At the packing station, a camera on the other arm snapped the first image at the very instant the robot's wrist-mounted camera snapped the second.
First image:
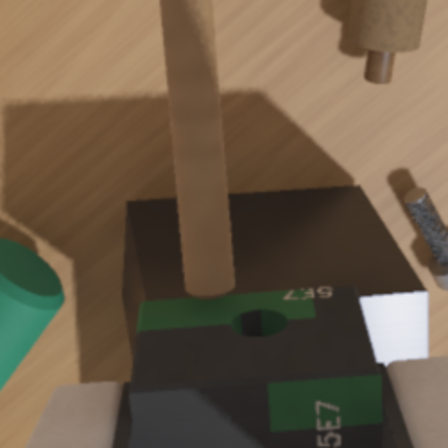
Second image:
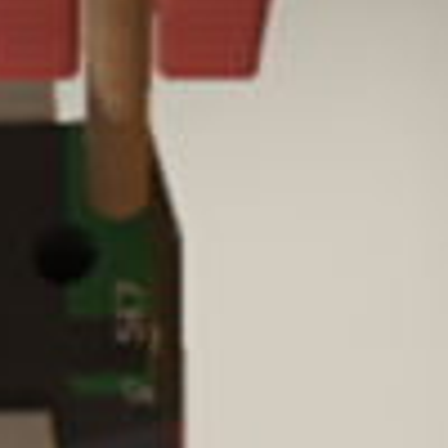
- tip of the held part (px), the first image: (210, 292)
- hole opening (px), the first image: (259, 323)
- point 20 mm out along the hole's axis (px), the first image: (244, 121)
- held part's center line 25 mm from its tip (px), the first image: (188, 35)
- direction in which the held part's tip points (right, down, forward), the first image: [0.07, 0.96, 0.26]
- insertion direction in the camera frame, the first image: [0.07, 0.92, 0.38]
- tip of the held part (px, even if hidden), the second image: (117, 193)
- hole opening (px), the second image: (64, 254)
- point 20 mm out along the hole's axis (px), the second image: (24, 157)
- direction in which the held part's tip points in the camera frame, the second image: [0.02, 0.29, 0.96]
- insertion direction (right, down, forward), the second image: [0.14, 0.28, 0.95]
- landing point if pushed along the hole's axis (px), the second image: (119, 199)
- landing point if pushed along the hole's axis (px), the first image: (211, 304)
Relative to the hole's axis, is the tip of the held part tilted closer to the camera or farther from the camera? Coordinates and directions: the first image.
closer
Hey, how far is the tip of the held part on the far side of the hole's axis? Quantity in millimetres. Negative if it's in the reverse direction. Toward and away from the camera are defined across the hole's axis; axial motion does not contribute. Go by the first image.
+4.5
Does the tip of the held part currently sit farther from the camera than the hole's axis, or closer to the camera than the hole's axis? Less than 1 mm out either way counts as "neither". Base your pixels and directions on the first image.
farther
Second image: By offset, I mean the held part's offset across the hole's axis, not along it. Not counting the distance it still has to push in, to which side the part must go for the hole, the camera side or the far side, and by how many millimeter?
To the camera side, 2.8 mm.
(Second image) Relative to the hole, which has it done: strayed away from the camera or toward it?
away
